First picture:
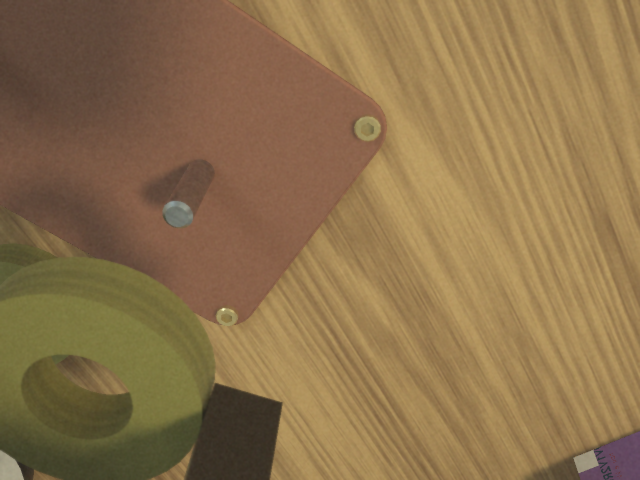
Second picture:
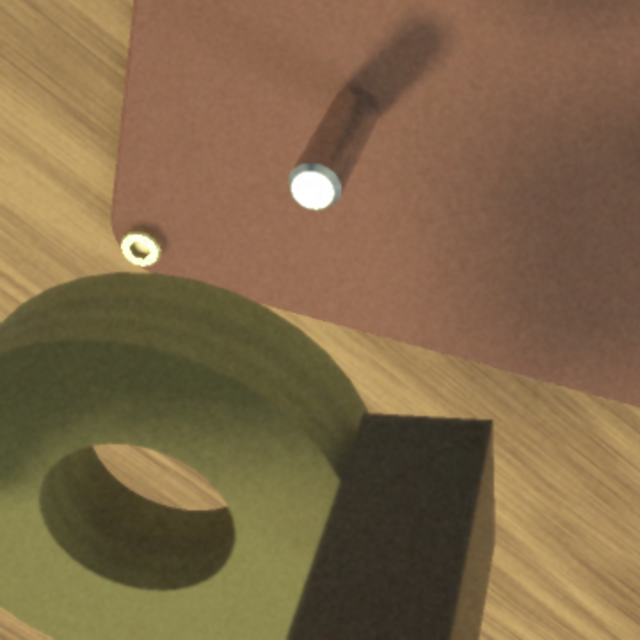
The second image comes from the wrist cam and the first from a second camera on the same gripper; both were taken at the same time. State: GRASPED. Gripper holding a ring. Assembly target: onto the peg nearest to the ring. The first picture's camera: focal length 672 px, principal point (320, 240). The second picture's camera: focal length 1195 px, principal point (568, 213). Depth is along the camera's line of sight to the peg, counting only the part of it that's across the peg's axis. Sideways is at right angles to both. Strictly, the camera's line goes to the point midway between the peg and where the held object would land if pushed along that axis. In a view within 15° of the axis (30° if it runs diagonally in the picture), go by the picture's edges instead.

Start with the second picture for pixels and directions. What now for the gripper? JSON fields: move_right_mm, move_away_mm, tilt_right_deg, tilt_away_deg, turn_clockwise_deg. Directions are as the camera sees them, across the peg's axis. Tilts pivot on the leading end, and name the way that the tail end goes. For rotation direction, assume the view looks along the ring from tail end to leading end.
{"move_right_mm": 0.0, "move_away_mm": -0.1, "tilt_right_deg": 0, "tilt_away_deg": 0, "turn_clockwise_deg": 0}
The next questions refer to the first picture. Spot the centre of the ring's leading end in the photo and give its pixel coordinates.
(100, 355)
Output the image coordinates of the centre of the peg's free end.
(176, 216)
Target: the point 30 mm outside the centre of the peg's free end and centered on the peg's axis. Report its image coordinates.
(130, 300)
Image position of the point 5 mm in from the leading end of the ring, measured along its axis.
(88, 378)
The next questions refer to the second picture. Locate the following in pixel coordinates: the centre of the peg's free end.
(312, 190)
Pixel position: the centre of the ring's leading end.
(179, 442)
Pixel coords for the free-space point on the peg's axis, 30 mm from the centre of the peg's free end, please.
(231, 342)
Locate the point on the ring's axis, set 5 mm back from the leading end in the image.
(157, 483)
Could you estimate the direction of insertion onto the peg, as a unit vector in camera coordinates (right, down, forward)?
[0.07, -0.49, 0.87]
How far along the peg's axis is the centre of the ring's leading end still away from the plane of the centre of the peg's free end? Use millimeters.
44.3 mm
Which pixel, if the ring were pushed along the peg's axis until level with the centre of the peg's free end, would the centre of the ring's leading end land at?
(312, 191)
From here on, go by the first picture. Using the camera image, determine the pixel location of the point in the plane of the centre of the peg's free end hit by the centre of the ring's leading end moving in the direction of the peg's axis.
(176, 216)
